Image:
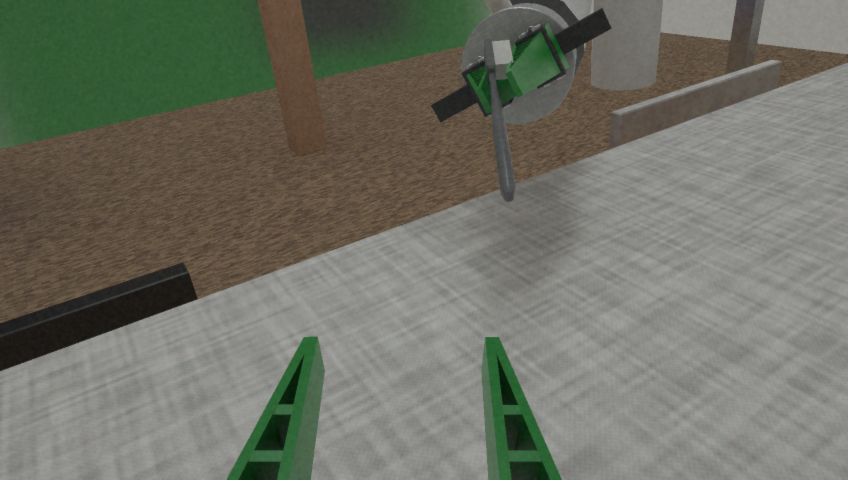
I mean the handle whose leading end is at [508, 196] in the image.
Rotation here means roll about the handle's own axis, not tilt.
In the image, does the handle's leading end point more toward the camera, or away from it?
toward
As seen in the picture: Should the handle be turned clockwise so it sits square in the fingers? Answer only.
no
